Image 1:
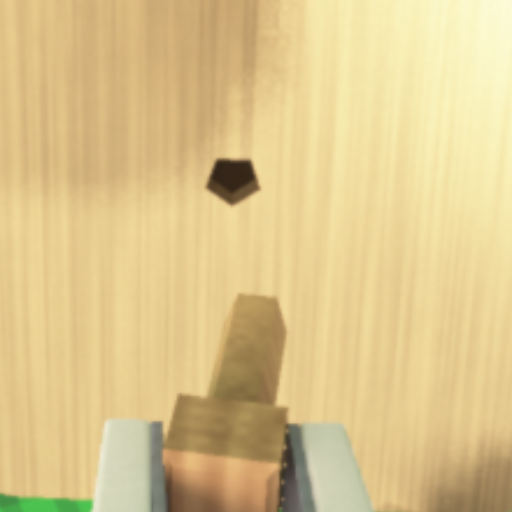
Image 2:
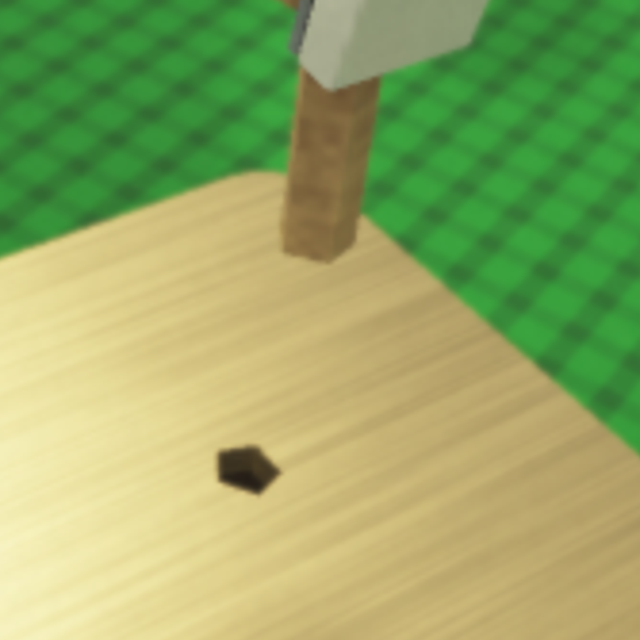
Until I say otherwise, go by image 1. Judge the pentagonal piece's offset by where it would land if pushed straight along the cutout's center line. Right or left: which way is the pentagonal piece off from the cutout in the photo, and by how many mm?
Right, 2.3 mm
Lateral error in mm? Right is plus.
2.3 mm
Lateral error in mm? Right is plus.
2.3 mm
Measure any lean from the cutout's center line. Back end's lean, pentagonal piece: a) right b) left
b
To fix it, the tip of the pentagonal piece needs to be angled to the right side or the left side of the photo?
It needs to be angled to the left side.
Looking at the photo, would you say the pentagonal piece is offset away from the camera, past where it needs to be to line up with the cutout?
Yes
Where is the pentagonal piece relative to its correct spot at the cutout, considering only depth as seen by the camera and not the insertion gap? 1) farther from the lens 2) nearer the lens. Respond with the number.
1
